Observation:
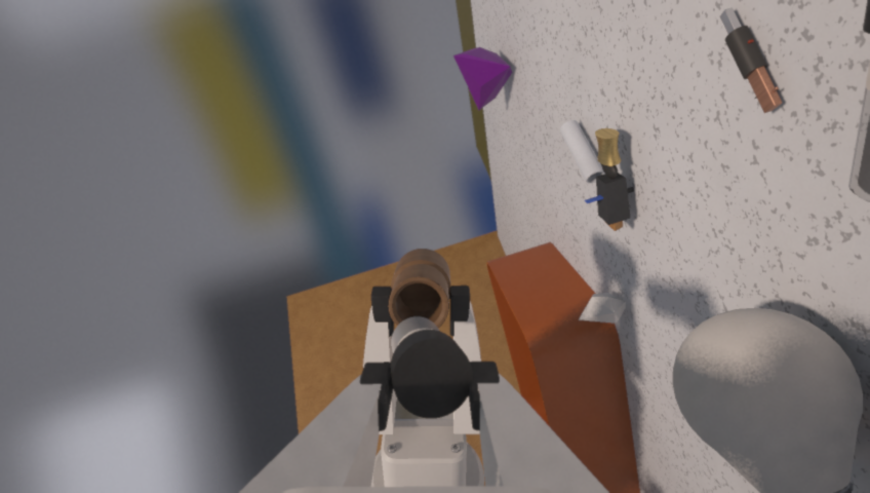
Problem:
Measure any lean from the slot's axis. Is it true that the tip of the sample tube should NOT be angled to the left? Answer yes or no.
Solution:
yes
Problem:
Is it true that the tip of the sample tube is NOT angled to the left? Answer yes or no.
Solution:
no
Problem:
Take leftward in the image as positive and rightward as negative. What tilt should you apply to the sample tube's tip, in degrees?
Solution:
-7°
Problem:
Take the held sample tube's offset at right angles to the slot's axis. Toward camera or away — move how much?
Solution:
7.0 mm toward the camera.
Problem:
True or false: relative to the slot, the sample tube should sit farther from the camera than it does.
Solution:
False
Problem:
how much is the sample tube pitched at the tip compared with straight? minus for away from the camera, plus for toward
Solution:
-12°
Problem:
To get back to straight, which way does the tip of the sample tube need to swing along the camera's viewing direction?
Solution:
Toward the camera
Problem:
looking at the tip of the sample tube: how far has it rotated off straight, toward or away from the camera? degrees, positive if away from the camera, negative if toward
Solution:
+12°
